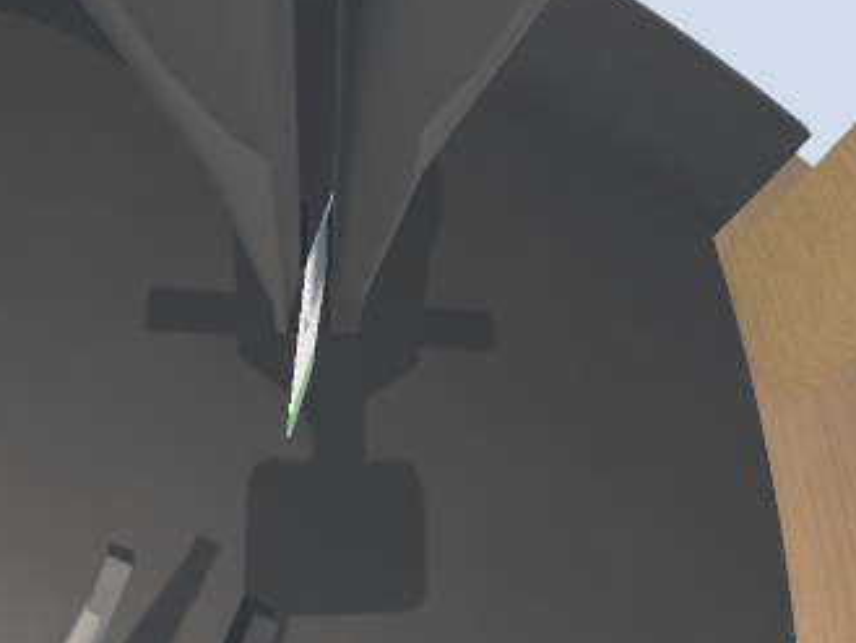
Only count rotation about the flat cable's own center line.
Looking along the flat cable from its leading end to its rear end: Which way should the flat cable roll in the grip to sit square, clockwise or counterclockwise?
clockwise
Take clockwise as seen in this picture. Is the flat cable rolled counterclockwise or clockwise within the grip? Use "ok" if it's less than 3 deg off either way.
clockwise
